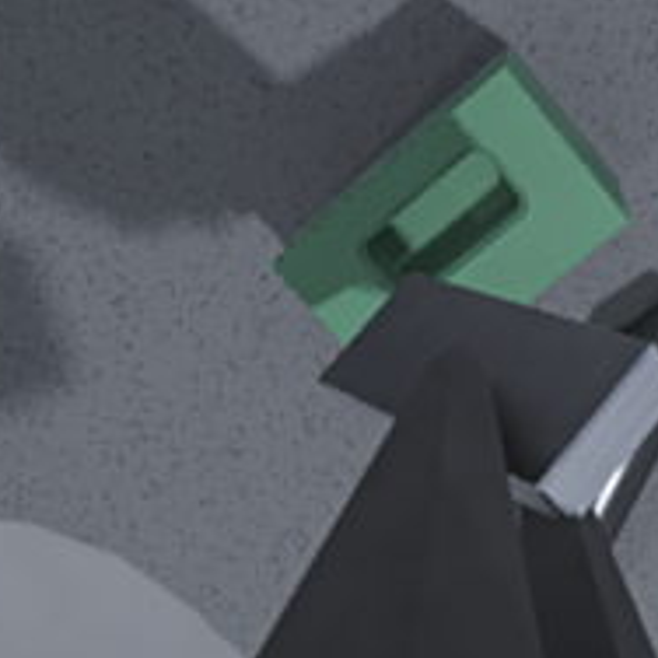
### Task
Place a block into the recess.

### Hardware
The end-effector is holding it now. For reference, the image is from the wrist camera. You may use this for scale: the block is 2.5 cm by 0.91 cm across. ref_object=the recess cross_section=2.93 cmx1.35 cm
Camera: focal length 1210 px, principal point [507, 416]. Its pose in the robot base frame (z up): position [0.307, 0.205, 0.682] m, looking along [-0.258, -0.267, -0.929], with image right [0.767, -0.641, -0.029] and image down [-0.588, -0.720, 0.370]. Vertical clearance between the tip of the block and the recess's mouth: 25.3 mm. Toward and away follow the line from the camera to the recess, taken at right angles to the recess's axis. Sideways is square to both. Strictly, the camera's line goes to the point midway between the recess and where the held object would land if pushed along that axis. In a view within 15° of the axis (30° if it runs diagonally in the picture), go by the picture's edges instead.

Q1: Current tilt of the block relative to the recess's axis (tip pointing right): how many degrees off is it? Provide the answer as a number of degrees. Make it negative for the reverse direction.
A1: -32

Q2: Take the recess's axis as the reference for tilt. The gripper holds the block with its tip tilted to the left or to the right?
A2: The tip is tilted to the left.

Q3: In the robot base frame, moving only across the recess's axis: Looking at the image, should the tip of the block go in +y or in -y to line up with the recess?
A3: +y

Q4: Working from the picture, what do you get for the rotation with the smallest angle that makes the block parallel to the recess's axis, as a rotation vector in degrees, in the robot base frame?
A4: [-20, -30, 0]

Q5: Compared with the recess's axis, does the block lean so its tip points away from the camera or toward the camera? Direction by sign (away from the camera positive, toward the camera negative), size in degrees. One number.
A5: 19

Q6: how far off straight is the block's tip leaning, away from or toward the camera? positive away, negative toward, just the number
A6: +19°

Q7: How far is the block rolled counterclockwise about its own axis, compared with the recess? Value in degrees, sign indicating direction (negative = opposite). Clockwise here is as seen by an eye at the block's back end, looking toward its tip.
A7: 0

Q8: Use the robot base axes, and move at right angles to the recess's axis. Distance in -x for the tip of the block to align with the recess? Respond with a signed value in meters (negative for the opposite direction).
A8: -0.016

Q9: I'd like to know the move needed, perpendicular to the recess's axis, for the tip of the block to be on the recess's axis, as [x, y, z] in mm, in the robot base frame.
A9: [15.8, 5.0, 0.0]

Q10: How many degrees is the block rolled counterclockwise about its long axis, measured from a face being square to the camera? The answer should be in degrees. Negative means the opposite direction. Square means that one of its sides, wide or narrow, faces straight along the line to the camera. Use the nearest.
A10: -22

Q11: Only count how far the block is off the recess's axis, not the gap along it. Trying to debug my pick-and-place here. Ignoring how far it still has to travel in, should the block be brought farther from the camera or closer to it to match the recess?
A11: Closer
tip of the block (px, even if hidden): [379, 340]
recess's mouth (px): [441, 227]
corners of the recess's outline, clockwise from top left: [359, 248], [478, 147], [526, 204], [407, 302]
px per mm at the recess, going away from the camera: 5.3
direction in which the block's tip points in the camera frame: [-0.57, -0.25, 0.78]
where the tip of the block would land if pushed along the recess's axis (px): [396, 299]
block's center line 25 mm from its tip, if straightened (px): [358, 392]
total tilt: 37°
